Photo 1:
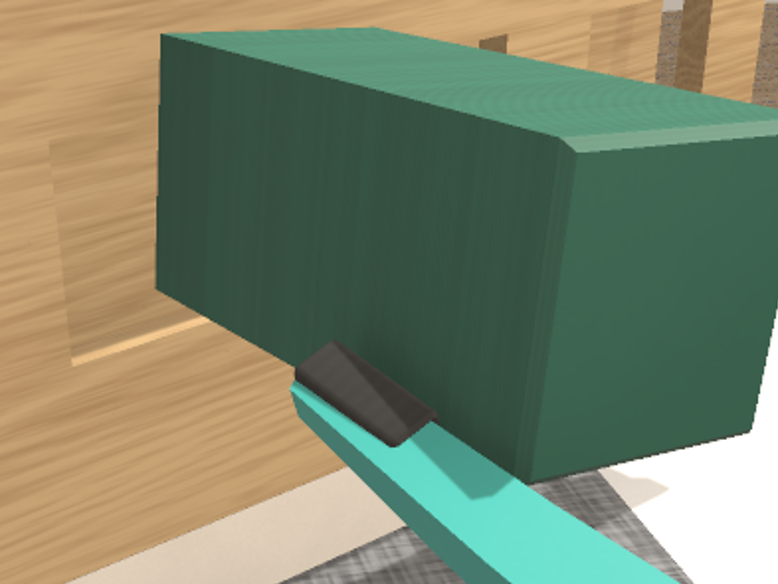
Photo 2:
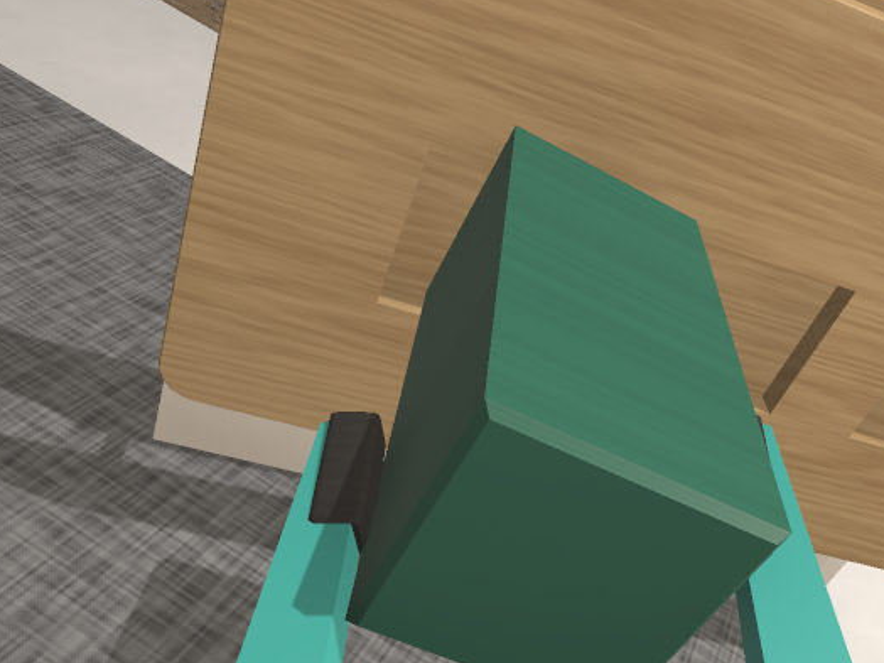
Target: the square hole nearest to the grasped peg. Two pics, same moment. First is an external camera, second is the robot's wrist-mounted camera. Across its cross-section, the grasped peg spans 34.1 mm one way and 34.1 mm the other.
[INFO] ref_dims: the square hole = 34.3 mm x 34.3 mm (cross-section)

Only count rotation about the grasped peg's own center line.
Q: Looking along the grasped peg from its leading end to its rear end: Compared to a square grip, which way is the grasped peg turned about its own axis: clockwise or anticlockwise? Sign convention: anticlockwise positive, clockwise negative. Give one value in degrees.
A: 28

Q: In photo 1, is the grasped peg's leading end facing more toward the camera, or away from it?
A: away
